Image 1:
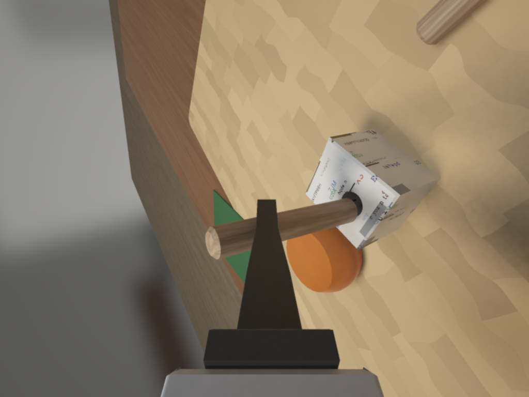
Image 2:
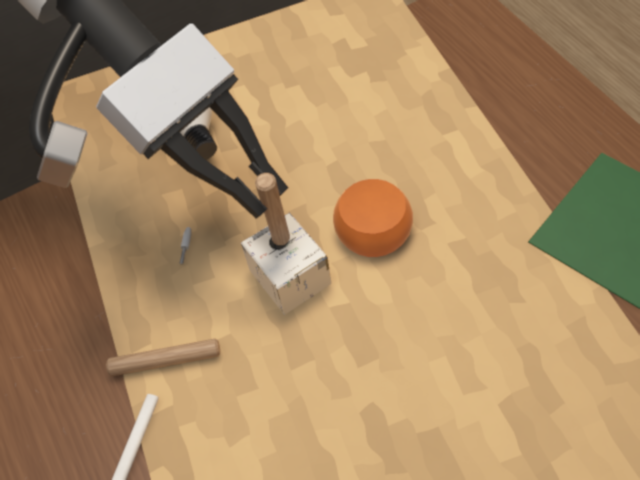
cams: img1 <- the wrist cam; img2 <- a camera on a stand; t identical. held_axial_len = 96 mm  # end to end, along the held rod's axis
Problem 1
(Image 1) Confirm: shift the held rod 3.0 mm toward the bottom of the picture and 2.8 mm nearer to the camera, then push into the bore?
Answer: Not yet. That move goes the wrong way. Swing the held rod's rear end 5.8° toward the bottom of the picture, pivoting on its leading end. Move the held rod 3.0 mm toward the top of the picture and 2.8 mm nearer to the camera. Then guide it straight in.
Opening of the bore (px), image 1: (351, 204)
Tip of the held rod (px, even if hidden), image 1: (349, 209)
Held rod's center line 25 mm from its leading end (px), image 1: (321, 216)
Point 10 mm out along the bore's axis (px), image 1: (341, 208)
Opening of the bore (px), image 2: (278, 241)
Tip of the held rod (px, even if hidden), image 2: (281, 238)
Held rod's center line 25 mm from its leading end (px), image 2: (277, 224)
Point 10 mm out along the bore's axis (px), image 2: (277, 235)
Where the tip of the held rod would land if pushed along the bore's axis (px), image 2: (281, 238)
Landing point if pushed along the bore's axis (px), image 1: (350, 209)
